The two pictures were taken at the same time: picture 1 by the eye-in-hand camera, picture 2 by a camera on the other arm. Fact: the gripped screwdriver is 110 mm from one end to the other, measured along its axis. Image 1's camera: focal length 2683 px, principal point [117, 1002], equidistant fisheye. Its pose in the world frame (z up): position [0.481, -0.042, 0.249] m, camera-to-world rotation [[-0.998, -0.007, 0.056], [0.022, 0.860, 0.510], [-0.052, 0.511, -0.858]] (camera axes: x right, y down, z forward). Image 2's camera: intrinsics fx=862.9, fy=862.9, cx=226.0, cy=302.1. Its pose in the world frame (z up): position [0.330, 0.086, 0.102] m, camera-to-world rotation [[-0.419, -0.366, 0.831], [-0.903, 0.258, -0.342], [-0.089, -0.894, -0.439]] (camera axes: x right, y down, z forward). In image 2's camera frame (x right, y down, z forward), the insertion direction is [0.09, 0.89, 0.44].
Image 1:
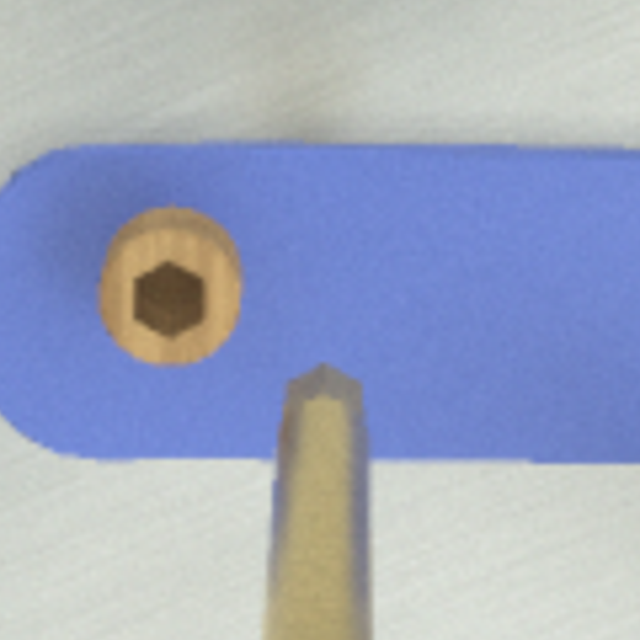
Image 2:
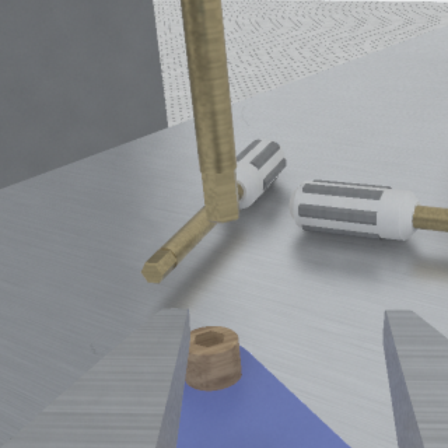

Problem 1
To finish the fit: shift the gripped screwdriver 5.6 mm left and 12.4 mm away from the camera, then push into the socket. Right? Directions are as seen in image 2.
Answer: Yes. It's already straight, so go ahead.
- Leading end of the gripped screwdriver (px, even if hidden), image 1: [324, 403]
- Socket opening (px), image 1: [169, 299]
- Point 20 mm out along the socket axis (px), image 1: [161, 363]
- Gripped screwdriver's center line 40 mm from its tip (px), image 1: [319, 584]
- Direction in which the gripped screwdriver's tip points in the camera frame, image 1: [0.08, -0.51, 0.86]
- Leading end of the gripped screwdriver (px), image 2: [223, 218]
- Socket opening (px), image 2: [209, 338]
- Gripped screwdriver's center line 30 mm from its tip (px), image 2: [207, 61]
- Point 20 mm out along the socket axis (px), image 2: [200, 257]
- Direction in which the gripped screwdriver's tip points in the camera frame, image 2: [0.10, 0.90, 0.41]
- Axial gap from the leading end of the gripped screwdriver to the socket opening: 33.0 mm
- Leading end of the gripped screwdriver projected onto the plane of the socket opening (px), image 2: [237, 363]
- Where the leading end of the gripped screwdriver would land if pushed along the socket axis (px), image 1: [317, 293]
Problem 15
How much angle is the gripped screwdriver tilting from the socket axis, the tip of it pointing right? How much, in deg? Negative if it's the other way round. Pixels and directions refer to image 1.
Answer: 2
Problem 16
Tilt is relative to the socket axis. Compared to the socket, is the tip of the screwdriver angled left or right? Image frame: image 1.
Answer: Right.
